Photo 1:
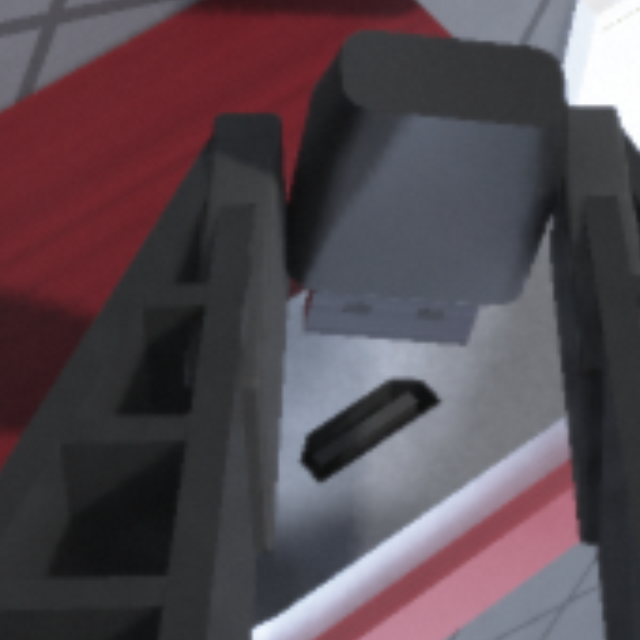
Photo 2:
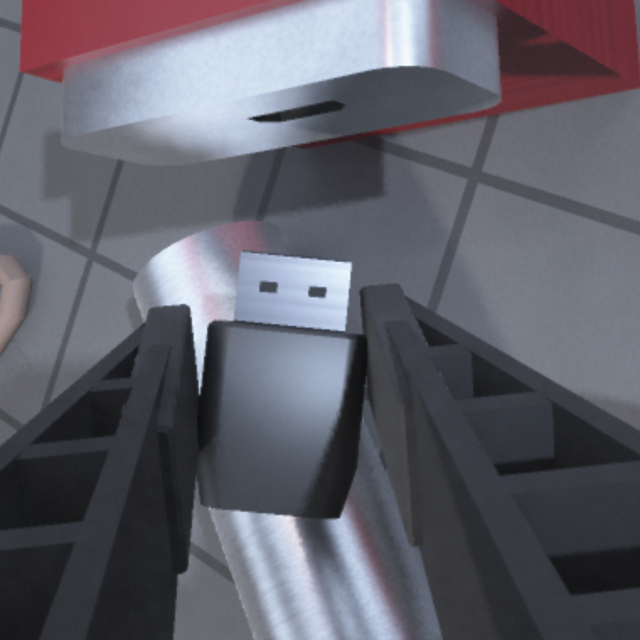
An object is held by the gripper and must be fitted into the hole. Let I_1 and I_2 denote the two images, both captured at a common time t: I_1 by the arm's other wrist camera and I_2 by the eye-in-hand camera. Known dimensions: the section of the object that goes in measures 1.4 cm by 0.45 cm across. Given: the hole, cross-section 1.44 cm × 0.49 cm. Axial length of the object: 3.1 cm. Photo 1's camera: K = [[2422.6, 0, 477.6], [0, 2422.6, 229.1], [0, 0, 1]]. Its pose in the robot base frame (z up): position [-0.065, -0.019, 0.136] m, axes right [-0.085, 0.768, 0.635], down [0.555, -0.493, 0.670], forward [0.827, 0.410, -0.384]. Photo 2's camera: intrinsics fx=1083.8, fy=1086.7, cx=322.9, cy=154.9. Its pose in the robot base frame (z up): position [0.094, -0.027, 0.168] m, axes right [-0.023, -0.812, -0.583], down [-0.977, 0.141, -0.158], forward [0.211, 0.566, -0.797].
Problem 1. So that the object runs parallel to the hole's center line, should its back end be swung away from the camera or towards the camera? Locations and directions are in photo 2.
Towards

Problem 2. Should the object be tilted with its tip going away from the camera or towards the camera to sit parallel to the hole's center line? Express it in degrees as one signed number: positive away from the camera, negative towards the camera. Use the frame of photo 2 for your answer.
4

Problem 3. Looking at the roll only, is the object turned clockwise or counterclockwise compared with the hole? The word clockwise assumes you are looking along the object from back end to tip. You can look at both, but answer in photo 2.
Clockwise

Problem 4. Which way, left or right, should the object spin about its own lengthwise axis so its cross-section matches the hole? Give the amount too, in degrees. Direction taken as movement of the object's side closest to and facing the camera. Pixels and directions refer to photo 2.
38° left

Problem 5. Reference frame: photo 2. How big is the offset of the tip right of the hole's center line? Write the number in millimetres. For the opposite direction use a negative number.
-1

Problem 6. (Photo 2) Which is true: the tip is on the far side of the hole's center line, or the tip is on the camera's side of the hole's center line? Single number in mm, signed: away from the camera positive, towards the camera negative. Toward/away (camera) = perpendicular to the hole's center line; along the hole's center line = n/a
0

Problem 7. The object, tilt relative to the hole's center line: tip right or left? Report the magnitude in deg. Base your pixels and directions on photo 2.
7° right
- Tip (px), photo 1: (384, 319)
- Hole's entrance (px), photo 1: (365, 424)
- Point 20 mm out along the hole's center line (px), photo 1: (376, 309)
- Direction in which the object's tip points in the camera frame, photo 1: [-0.20, 0.61, 0.76]
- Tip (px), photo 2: (296, 256)
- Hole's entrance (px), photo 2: (299, 112)
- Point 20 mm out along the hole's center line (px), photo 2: (302, 264)
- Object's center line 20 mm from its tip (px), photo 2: (280, 415)
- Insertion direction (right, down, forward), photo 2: [-0.02, -0.98, 0.21]
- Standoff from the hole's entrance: 19 mm
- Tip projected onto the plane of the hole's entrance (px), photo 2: (293, 112)
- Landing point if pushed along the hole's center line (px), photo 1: (373, 427)
